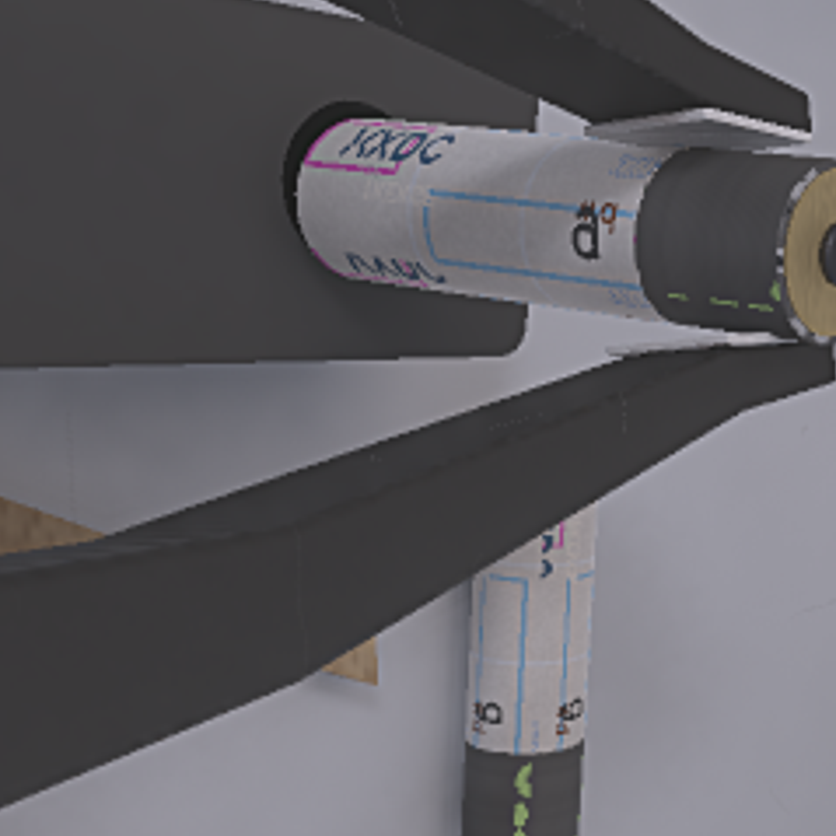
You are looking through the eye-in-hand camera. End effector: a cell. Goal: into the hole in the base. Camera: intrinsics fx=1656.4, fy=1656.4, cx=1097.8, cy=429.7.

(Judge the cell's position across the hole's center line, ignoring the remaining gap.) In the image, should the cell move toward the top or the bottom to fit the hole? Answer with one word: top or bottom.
top

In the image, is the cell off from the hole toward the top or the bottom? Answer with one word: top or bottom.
bottom

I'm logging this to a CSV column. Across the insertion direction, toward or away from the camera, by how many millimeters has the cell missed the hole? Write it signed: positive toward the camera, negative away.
1.7

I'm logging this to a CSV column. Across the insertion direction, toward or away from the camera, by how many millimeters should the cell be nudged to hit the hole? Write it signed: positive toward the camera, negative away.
-1.7
